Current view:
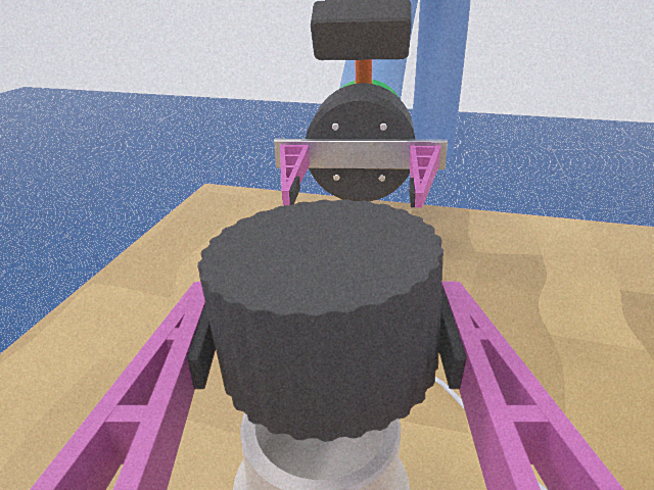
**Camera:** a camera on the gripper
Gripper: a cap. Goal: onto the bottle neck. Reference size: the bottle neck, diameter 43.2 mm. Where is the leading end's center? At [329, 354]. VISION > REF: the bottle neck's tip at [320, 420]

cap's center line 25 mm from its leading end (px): [321, 261]
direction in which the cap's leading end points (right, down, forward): [0.07, 0.89, 0.46]
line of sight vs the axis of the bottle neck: 40.8°
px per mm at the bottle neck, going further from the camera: 3.0
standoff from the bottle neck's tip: 27.6 mm
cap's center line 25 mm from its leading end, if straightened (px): [329, 264]
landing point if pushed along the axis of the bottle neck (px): [329, 434]
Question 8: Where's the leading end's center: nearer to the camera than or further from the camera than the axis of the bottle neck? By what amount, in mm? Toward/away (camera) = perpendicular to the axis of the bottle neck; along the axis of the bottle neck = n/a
nearer, 4.7 mm
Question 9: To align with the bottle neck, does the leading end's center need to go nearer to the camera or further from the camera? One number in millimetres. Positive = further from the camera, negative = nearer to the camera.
+4.7
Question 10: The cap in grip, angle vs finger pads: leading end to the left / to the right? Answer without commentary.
right
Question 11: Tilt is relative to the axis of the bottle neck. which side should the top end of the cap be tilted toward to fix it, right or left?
right
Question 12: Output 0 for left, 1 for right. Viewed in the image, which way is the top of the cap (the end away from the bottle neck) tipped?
0
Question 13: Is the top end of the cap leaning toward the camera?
No
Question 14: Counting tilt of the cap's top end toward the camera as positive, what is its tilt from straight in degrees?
-2.3°
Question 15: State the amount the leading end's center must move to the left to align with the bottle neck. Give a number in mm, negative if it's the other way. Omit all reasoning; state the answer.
+2.2
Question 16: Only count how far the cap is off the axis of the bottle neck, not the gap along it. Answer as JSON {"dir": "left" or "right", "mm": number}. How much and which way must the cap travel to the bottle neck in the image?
{"dir": "left", "mm": 2.2}
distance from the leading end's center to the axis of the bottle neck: 5.2 mm
